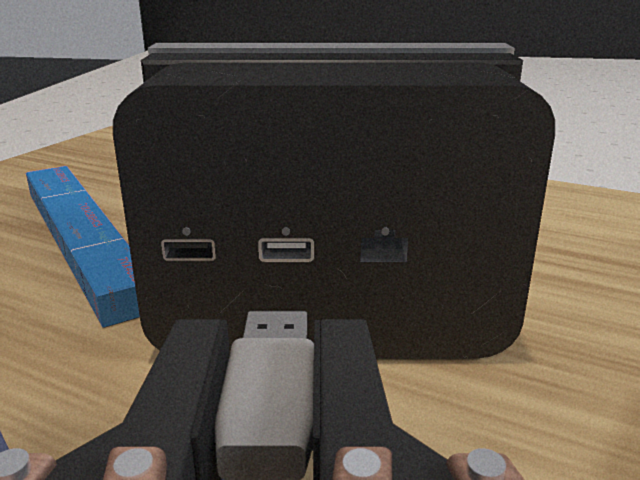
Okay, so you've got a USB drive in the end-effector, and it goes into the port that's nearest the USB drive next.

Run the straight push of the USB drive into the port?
Yes. It's lined up and straight, so push it straight in.

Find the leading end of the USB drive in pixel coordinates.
[277, 320]

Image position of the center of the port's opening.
[286, 250]

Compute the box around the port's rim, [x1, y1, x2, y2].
[261, 241, 311, 258]

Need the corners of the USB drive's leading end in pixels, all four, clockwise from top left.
[248, 311], [306, 311], [307, 329], [249, 329]

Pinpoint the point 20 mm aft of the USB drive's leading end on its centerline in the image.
[270, 382]

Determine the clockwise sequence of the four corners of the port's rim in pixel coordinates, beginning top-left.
[261, 241], [310, 241], [311, 258], [262, 258]

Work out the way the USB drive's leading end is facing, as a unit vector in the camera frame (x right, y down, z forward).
[0.00, -0.43, 0.90]

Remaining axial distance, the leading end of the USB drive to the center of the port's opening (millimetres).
32.6 mm

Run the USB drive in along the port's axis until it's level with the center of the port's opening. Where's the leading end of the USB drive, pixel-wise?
[285, 250]

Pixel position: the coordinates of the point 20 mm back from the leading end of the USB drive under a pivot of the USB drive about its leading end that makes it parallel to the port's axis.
[270, 382]
